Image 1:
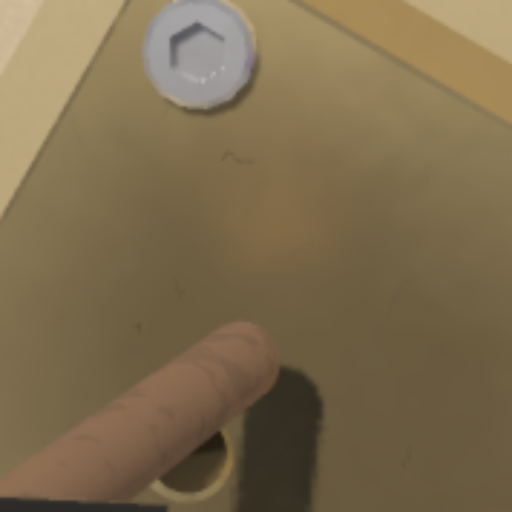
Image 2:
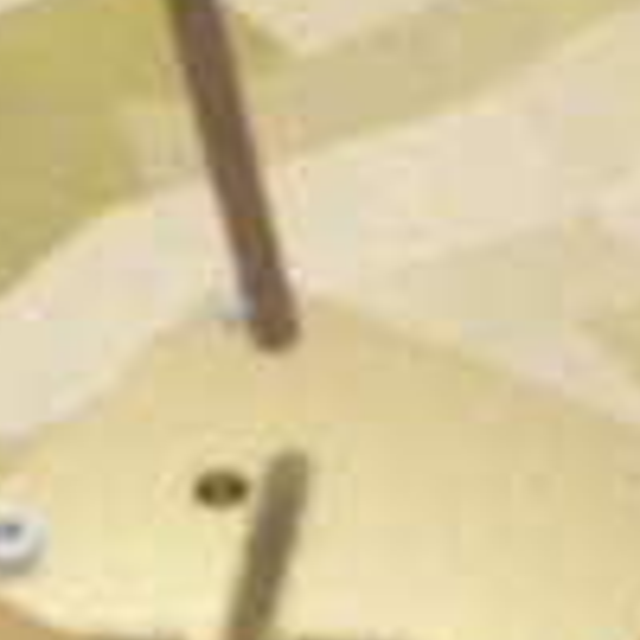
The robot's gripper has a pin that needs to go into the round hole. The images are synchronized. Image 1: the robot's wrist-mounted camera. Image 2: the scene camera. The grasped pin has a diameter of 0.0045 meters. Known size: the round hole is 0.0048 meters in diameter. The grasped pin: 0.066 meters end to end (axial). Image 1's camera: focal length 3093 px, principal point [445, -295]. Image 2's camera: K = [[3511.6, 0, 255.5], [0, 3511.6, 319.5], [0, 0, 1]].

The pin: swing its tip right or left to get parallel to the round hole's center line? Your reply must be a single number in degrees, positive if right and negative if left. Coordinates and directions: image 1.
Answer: -9
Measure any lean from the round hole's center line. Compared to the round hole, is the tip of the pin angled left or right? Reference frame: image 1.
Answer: Right.
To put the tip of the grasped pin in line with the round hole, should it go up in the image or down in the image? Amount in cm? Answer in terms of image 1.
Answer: Down, 0.8 cm
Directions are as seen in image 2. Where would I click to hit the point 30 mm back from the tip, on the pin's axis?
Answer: [208, 68]
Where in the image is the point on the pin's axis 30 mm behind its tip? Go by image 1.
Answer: [61, 494]
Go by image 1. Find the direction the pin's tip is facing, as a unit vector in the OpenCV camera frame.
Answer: [0.22, 0.00, 0.98]
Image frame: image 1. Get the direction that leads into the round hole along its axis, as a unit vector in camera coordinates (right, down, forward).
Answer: [0.07, 0.00, 1.00]
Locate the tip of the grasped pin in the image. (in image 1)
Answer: [243, 359]
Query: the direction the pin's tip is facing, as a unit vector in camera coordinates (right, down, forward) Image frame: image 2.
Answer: [0.19, 0.75, 0.63]
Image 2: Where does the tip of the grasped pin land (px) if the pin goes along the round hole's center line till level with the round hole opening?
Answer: [282, 428]
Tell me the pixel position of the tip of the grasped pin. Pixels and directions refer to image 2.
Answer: [278, 340]
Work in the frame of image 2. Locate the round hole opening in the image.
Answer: [221, 488]
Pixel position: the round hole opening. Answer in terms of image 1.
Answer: [186, 454]
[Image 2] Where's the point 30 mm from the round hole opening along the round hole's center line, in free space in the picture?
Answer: [204, 224]
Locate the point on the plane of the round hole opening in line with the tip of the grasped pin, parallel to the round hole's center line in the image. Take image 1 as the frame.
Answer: [266, 322]
